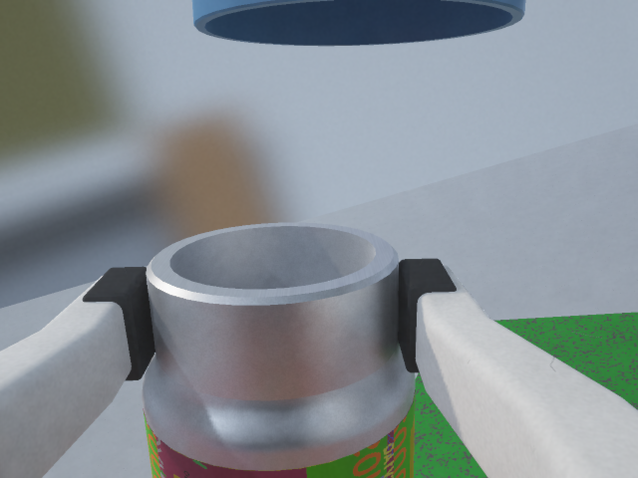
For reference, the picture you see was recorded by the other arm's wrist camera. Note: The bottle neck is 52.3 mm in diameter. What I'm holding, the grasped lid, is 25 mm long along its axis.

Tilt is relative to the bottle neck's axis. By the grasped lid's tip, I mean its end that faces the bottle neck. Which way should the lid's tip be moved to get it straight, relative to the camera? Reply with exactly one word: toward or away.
away

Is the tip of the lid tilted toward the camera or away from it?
toward

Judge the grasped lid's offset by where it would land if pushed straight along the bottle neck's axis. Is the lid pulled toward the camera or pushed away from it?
pulled

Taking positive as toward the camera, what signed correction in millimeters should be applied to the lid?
-6.9 mm

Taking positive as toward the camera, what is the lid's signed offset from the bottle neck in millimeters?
+6.9 mm

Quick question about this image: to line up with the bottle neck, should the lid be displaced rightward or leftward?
It should be displaced leftward.

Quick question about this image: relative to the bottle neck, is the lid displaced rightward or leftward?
It's displaced rightward.

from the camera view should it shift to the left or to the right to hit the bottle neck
to the left
